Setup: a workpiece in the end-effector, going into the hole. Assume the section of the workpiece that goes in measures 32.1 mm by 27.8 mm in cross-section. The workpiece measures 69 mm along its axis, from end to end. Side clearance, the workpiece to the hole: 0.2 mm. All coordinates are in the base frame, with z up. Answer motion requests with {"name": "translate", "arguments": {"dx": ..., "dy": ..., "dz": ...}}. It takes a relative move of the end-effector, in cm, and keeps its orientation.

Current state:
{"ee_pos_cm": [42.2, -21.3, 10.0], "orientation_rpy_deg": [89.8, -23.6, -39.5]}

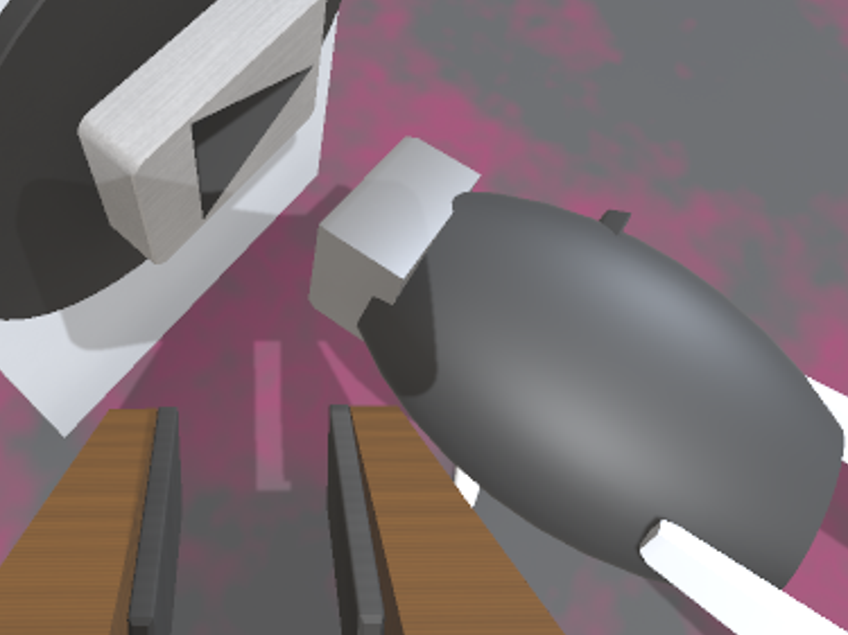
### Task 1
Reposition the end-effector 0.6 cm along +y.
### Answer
{"name": "translate", "arguments": {"dx": 0.0, "dy": 0.6, "dz": 0.0}}
